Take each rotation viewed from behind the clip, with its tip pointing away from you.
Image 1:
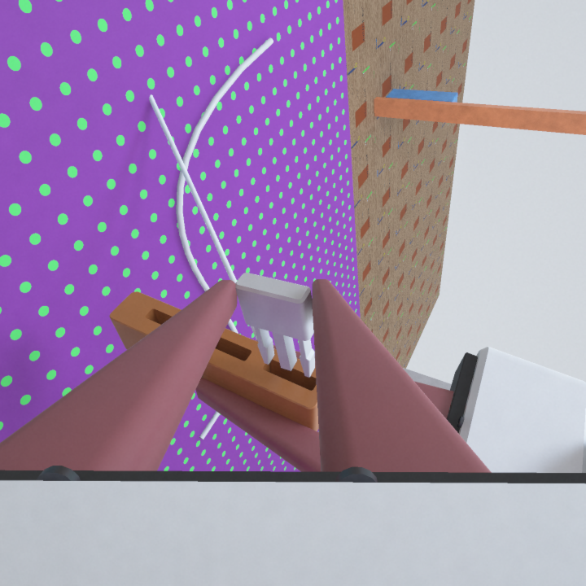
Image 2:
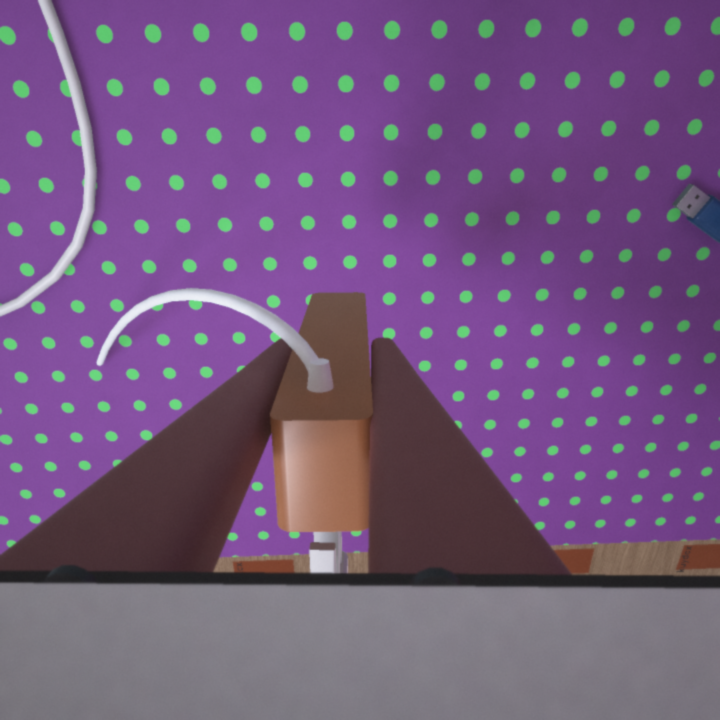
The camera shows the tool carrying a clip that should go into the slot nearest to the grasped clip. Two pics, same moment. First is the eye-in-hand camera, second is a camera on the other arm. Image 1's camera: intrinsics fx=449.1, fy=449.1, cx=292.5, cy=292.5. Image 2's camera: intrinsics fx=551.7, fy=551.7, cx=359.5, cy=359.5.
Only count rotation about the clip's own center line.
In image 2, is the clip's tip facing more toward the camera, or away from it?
toward
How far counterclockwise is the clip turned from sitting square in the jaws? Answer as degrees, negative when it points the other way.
-25
